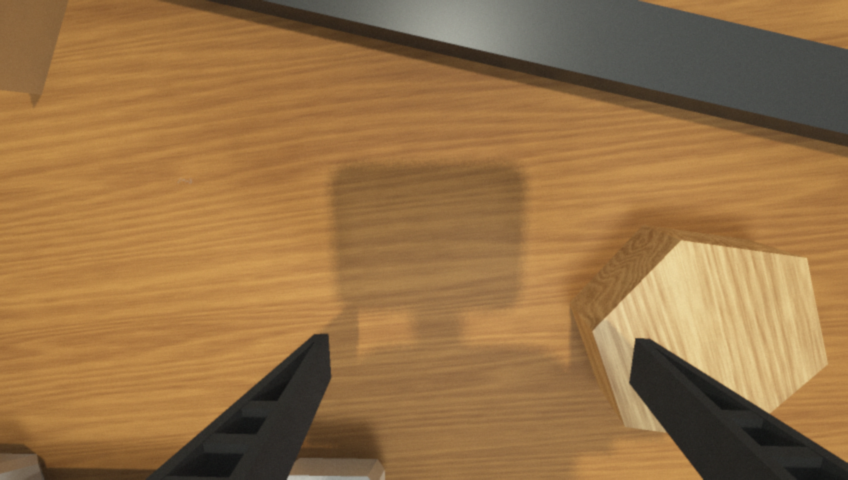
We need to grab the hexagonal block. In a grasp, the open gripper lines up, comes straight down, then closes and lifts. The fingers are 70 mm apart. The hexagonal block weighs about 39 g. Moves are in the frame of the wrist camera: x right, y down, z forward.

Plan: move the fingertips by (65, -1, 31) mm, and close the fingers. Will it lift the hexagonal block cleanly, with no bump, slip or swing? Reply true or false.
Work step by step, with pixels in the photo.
Open fingertips: (561, 323) and (791, 326)
Their height above the table: 12 mm
Way in: a finger hits the hexagonal block at (818, 324).
Answer: false
